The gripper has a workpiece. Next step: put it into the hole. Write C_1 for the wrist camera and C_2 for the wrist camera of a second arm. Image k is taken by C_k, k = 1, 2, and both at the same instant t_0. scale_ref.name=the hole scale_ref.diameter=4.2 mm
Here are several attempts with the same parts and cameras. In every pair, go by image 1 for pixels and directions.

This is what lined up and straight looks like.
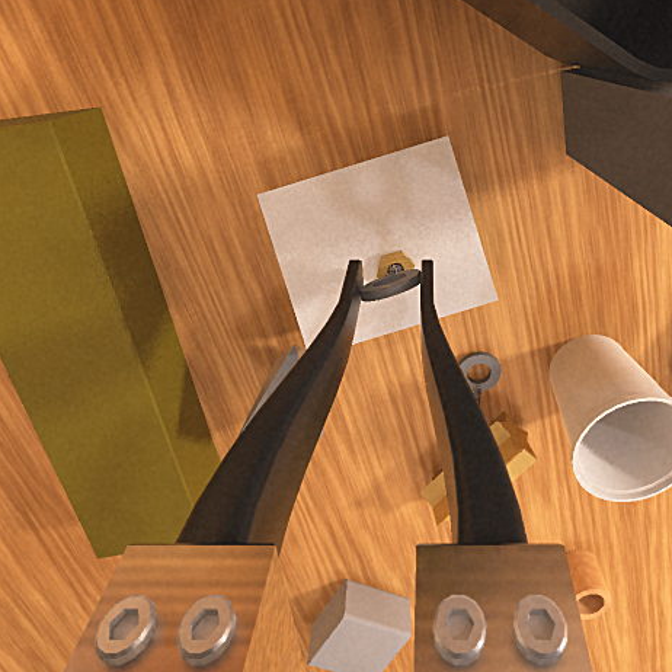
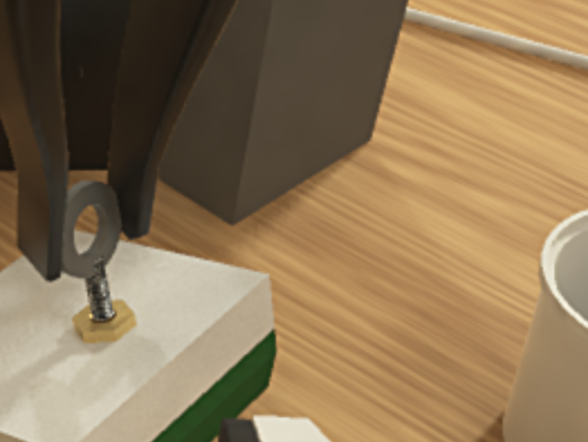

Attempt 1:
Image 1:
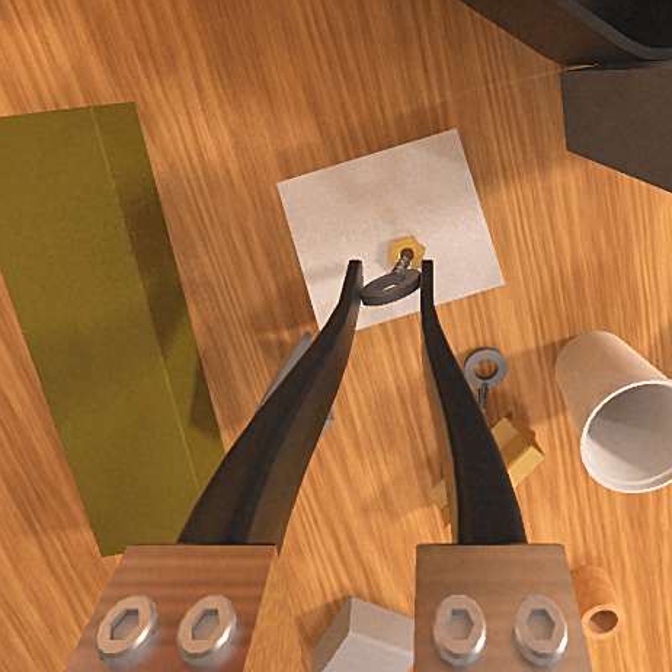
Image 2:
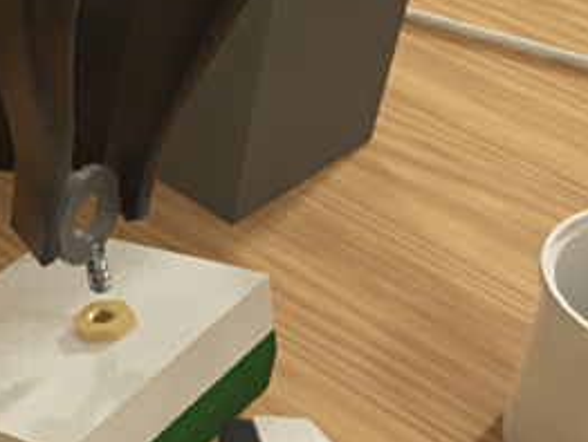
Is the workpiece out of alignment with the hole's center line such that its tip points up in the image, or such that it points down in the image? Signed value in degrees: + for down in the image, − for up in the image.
-15

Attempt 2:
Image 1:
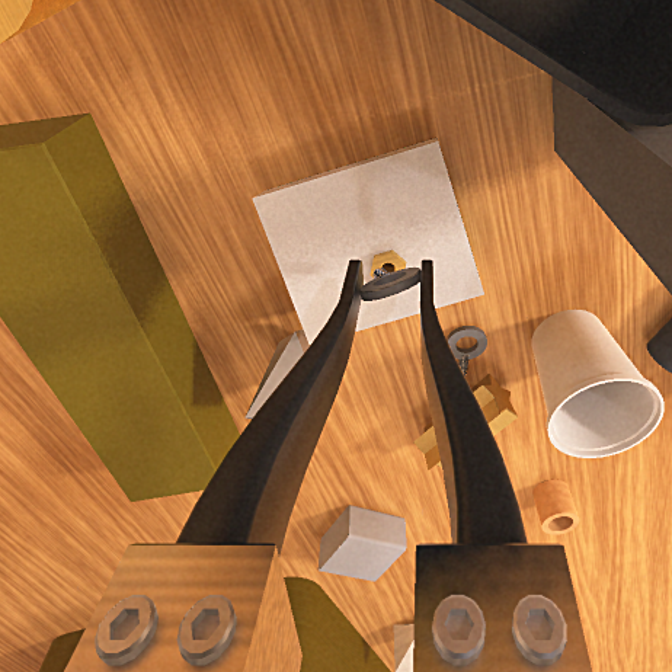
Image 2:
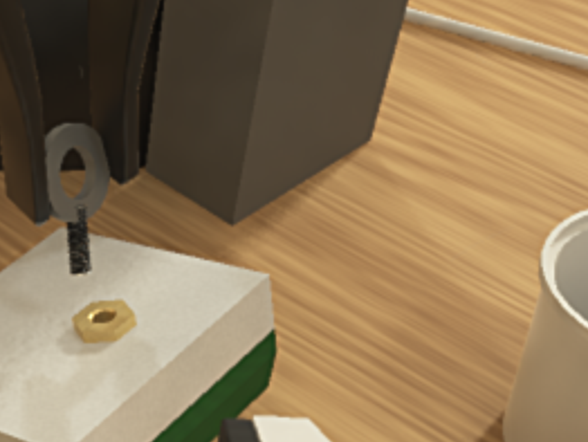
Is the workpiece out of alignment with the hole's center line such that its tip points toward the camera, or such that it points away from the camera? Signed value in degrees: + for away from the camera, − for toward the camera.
17

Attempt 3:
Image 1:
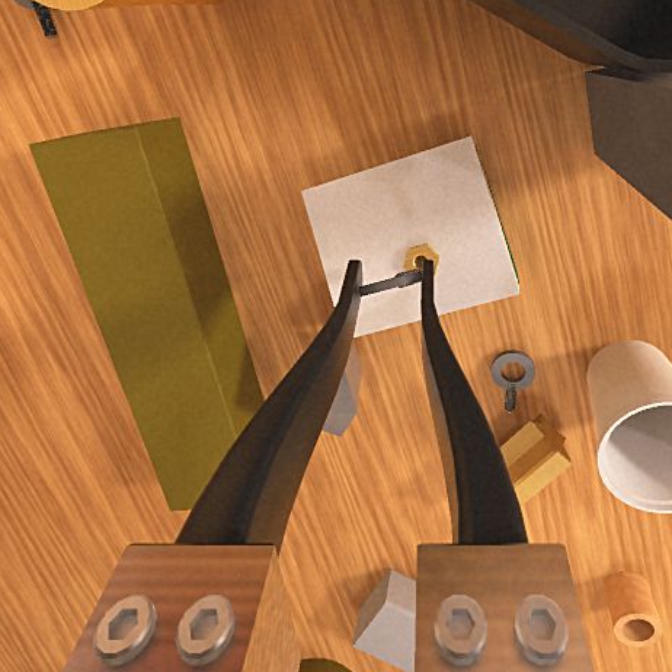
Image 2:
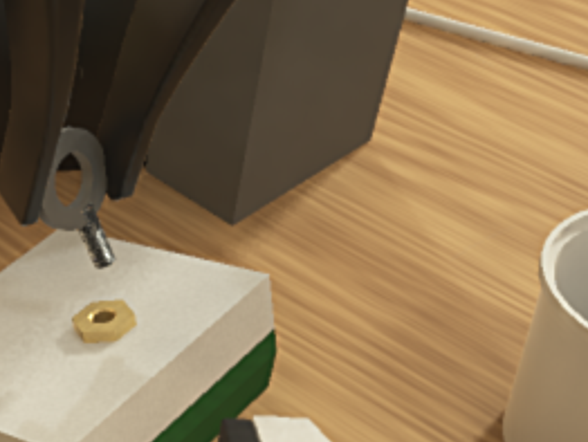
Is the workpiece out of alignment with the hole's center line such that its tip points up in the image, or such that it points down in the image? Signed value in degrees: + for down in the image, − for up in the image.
2

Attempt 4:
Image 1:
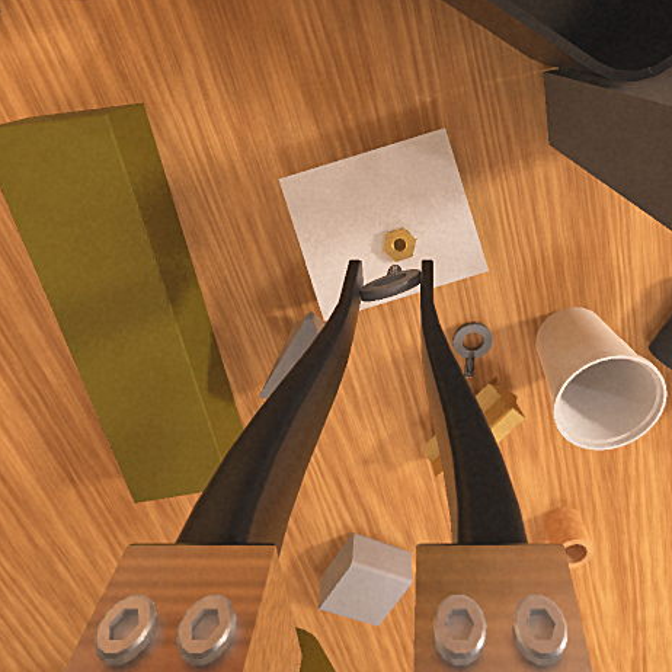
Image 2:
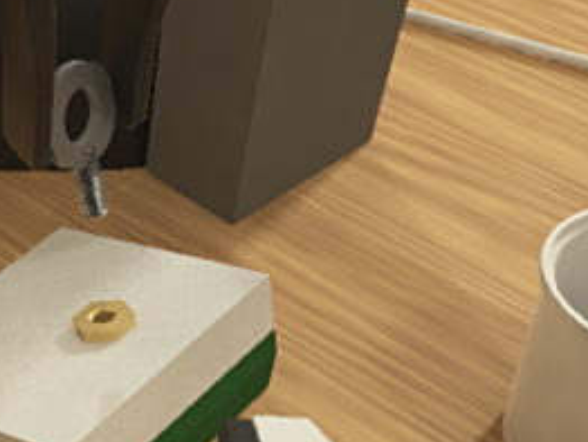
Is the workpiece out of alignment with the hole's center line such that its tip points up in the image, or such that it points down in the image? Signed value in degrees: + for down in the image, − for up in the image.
0
